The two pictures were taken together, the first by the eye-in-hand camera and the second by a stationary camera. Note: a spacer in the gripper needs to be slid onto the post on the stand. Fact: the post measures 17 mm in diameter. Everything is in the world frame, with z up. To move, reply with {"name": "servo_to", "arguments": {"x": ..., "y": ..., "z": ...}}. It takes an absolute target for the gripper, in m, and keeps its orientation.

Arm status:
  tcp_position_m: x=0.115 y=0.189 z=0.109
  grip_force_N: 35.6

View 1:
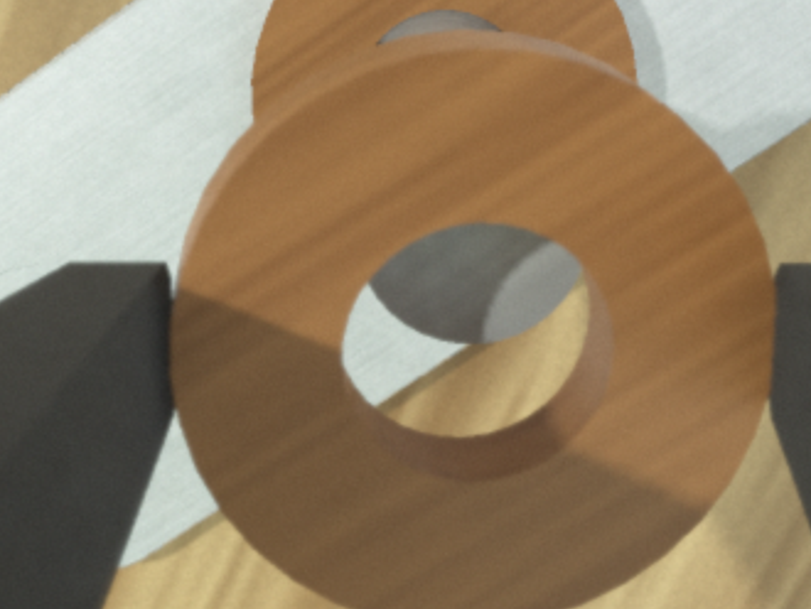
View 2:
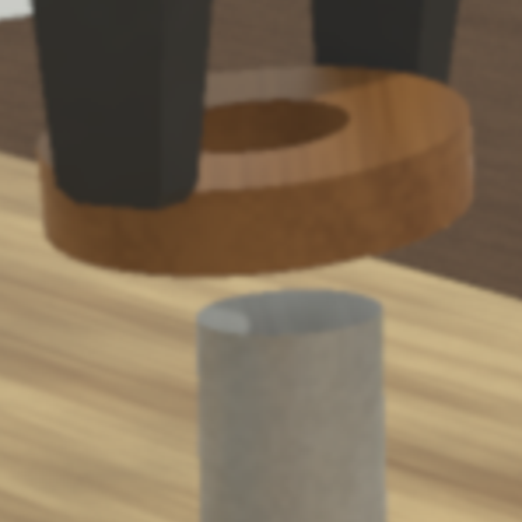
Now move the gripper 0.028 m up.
{"name": "servo_to", "arguments": {"x": 0.115, "y": 0.189, "z": 0.137}}
